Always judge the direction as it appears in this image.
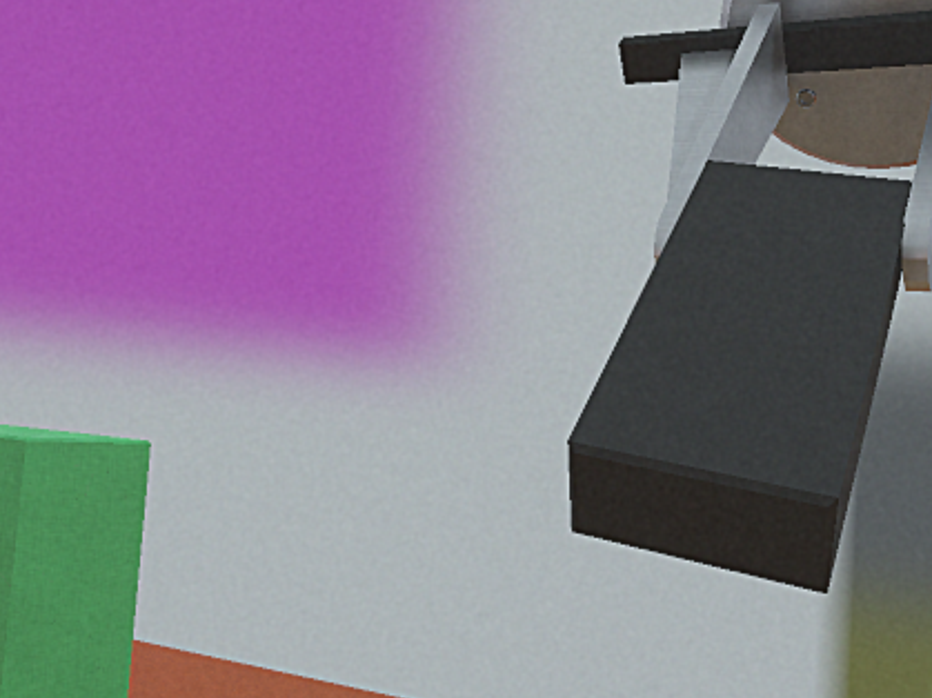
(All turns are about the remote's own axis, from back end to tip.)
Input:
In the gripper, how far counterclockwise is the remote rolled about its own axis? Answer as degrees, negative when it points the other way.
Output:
-8.8

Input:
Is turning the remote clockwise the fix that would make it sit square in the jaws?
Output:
No
